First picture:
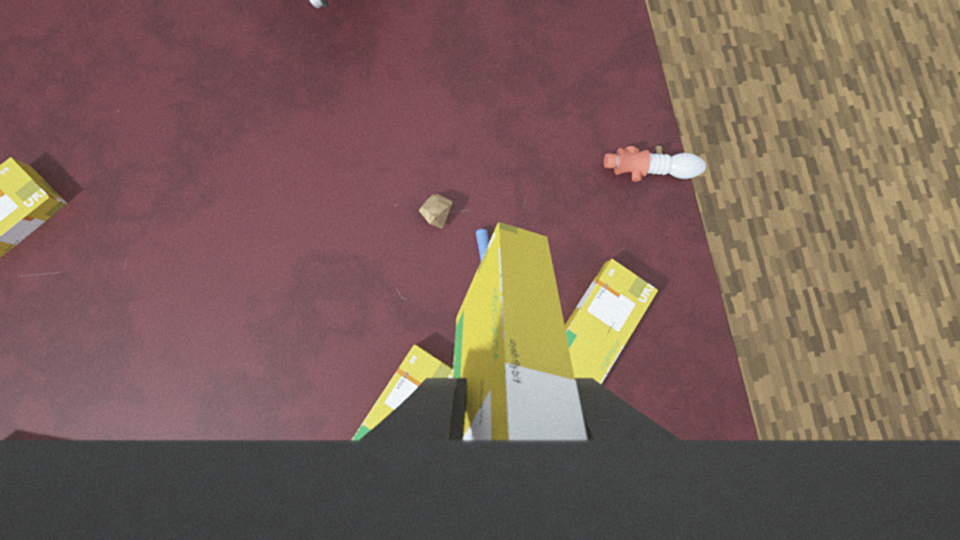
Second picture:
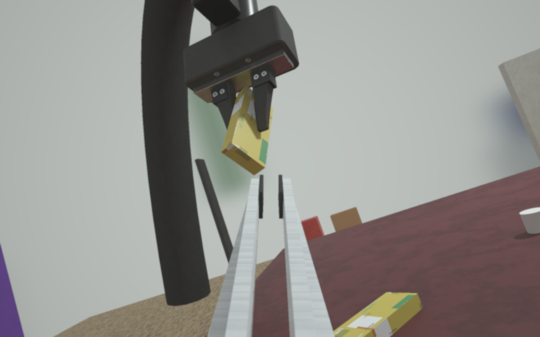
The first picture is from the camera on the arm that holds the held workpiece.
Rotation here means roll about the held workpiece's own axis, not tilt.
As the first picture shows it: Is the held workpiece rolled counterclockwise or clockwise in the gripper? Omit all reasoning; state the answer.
clockwise
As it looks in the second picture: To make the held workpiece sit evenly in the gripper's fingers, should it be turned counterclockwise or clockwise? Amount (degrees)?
clockwise, 20°
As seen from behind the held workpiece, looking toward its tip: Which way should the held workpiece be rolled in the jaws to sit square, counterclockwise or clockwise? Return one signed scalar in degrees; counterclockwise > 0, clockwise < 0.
+20
